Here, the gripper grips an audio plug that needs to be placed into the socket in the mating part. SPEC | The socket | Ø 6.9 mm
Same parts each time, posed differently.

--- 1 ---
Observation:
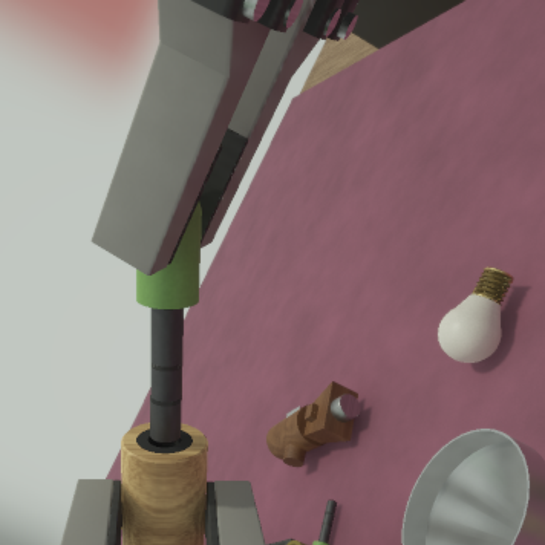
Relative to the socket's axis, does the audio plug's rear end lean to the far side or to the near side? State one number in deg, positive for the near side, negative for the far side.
-0.1
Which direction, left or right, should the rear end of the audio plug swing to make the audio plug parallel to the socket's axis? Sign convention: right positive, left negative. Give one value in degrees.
-0.2
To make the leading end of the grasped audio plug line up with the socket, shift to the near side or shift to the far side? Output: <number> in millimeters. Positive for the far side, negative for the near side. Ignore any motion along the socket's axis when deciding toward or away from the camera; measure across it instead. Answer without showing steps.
0.1
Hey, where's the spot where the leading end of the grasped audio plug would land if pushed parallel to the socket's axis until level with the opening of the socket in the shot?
x=165, y=440

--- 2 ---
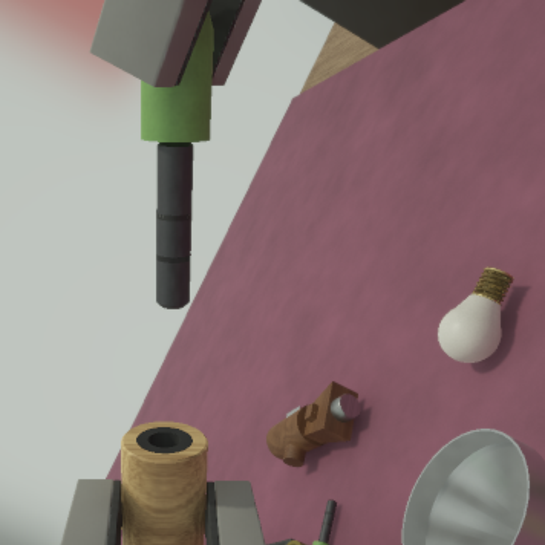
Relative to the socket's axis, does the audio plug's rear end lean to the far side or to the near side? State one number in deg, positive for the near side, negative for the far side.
0.2
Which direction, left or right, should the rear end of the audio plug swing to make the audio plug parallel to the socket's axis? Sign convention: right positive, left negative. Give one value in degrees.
-0.1
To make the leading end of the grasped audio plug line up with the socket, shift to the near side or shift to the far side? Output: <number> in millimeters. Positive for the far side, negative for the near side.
2.9
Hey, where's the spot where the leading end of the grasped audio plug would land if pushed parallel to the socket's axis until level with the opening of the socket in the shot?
x=170, y=446

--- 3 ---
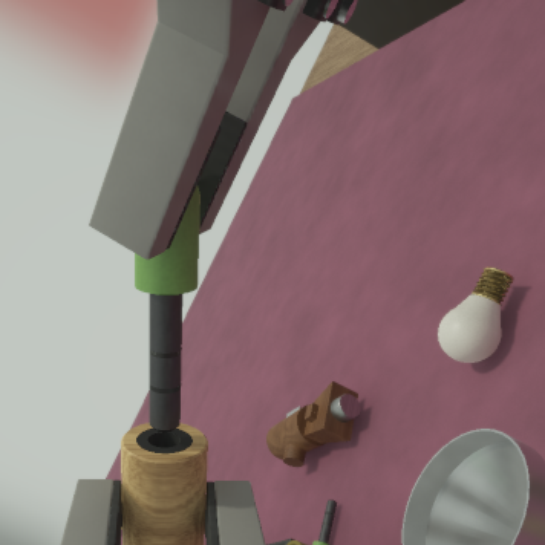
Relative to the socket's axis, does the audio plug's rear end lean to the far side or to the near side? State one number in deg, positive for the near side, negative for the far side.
0.0
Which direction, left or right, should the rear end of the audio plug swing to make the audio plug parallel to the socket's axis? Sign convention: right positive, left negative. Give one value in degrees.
0.0
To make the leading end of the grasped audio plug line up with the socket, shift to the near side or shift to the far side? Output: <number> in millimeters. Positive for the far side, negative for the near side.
0.0
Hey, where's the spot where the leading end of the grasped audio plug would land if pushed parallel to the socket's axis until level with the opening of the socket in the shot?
x=164, y=440

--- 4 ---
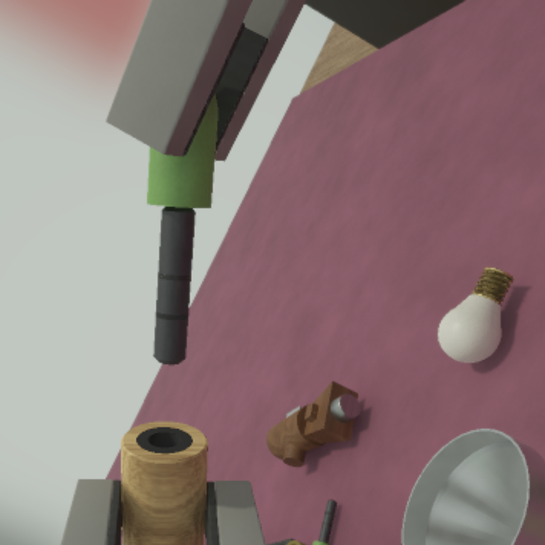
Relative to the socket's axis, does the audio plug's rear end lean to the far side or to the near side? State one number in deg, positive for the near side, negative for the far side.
-6.9
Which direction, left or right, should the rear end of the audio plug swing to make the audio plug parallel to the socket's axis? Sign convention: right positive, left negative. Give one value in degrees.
-2.7
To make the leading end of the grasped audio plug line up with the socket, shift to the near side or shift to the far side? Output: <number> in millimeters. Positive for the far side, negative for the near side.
1.4
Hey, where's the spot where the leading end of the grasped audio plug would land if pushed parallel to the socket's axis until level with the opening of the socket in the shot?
x=168, y=443

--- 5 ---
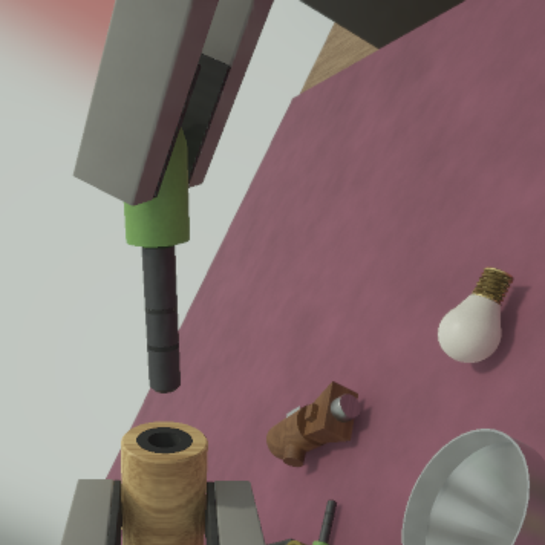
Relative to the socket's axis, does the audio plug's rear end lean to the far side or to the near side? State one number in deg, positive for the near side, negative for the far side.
-1.4
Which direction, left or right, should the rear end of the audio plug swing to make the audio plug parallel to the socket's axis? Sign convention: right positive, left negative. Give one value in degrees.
3.2
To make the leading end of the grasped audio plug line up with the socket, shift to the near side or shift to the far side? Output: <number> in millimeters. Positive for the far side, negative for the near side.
0.1
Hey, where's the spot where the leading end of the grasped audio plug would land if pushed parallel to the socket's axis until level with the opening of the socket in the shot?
x=164, y=440
